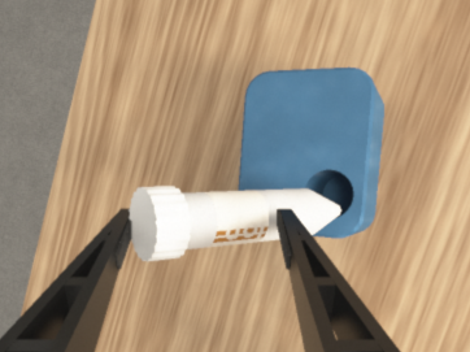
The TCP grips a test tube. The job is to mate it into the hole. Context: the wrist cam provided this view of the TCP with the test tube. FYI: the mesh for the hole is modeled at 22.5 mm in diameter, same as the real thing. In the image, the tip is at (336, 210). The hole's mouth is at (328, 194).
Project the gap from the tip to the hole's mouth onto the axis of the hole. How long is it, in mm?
Can't tell exactly when looking along the axis: about 5 to 27 mm. A look from the side would help.

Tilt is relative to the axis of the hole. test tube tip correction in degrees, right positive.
-33.7

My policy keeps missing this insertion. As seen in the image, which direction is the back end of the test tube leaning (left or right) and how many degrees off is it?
Left, 33.7 degrees

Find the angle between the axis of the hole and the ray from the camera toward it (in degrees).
11.8°

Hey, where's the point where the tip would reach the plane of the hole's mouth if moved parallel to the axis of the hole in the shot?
(341, 210)

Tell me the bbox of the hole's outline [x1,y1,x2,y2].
[304, 169, 353, 219]

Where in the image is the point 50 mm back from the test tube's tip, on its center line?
(239, 217)

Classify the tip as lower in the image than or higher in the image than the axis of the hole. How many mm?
lower, 7.0 mm

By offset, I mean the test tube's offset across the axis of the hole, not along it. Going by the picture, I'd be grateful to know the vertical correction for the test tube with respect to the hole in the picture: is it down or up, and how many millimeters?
Up, 7.0 mm

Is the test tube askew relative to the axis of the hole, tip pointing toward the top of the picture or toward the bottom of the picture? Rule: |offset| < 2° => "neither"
up

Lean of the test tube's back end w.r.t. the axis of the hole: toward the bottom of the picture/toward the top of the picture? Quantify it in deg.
down, 2.7°

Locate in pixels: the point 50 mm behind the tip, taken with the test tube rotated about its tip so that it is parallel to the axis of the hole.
(307, 211)
